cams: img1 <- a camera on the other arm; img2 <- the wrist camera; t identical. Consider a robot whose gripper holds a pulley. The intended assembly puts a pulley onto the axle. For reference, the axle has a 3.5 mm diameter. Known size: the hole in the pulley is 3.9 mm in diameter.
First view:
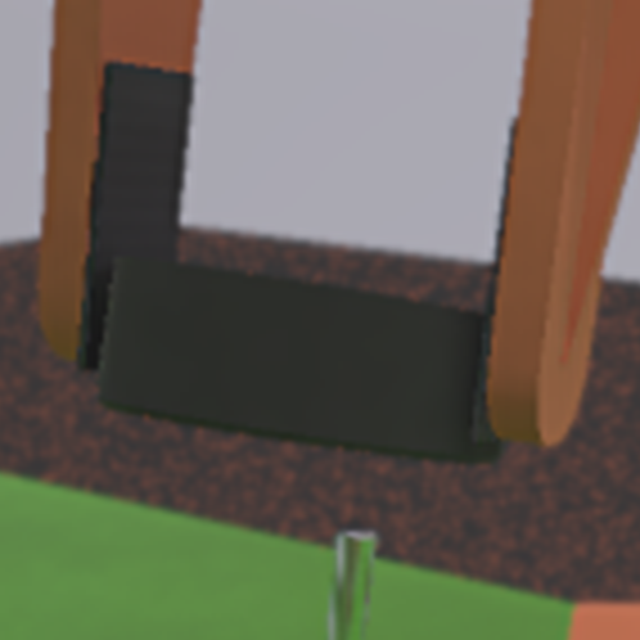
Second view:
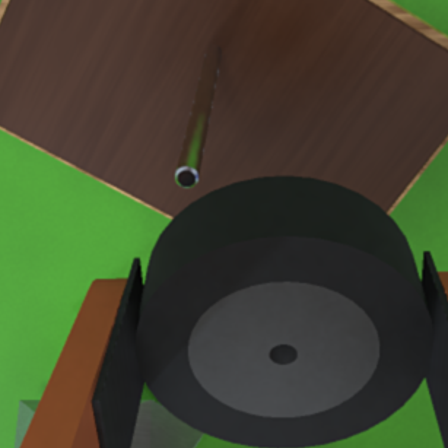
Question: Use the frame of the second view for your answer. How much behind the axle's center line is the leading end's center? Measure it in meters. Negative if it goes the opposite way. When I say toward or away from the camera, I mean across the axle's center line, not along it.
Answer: 0.0143
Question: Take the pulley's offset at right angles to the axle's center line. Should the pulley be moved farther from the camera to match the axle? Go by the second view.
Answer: No
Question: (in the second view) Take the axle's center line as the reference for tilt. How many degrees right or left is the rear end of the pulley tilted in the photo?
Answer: 2° right.
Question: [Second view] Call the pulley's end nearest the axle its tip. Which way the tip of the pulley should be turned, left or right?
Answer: It should be turned to the right.
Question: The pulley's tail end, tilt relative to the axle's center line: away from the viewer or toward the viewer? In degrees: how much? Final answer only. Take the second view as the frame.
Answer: 7° away
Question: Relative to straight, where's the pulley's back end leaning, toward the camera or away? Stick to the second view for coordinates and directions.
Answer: It's leaning away from the camera.
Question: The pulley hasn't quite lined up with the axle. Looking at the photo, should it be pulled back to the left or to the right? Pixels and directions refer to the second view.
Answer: It should be pulled back to the left.
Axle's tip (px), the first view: (357, 529)
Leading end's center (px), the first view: (301, 434)
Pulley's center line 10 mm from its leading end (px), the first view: (316, 334)
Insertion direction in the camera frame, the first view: [-0.14, 0.98, 0.15]
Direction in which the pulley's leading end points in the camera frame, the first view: [-0.15, 0.99, 0.03]
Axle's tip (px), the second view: (186, 178)
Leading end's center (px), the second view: (279, 285)
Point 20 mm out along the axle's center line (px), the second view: (171, 248)
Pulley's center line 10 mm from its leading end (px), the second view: (282, 332)
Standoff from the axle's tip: 0.0047 m
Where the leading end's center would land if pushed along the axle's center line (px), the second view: (279, 268)
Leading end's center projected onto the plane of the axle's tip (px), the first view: (296, 480)
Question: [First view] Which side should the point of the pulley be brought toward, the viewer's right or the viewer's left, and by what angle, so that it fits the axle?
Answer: The viewer's right, 2°
